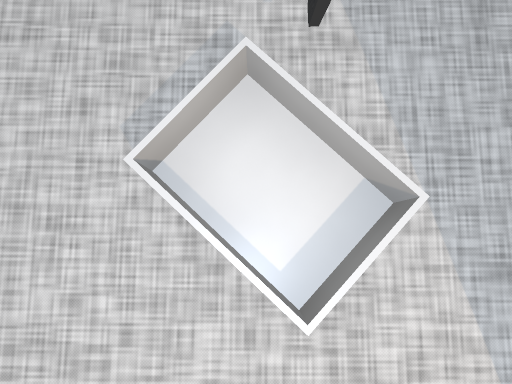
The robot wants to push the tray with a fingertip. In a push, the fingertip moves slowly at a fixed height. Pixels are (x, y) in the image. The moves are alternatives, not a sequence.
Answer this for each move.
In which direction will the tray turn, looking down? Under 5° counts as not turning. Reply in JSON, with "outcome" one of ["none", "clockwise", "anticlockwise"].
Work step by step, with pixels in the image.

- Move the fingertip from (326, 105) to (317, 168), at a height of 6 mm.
Center of mass: (272, 184)
Looking along the push, its line passes 28 mm left of the center of mass.
Pushing on the left turns it clockwise.
Answer: {"outcome": "clockwise"}

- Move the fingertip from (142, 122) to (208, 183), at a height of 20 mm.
Center of mass: (272, 184)
Looking along the push, its line passes 28 mm right of the center of mass.
Pushing on the right turns it counterclockwise.
Answer: {"outcome": "anticlockwise"}

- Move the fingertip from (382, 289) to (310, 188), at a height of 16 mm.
Center of mass: (272, 184)
Looking along the push, its line passes 18 mm right of the center of mass.
Pushing on the right turns it counterclockwise.
Answer: {"outcome": "anticlockwise"}

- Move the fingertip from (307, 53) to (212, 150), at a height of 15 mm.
Center of mass: (272, 184)
Looking along the push, its line passes 44 mm right of the center of mass.
Pushing on the right turns it counterclockwise.
Answer: {"outcome": "anticlockwise"}

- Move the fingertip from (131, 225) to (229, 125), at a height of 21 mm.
Center of mass: (272, 184)
Looking along the push, its line passes 45 mm left of the center of mass.
Pushing on the left turns it clockwise.
Answer: {"outcome": "clockwise"}

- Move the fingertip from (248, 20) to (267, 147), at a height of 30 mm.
Center of mass: (272, 184)
Looking along the push, its line passes 1 mm right of the center of mass.
The fingertip meets that side 51° from head-on, so it slides along it, and the force ends up right of the center of mass.
That turns it counterclockwise.
Answer: {"outcome": "anticlockwise"}

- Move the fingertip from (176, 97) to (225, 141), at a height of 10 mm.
Center of mass: (272, 184)
The line of the push goes through the center of mass.
That leaves almost no lever to turn it.
Answer: {"outcome": "none"}

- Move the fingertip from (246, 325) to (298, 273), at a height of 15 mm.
Center of mass: (272, 184)
Looking along the push, its line passes 51 mm right of the center of mass.
Pushing on the right turns it counterclockwise.
Answer: {"outcome": "anticlockwise"}
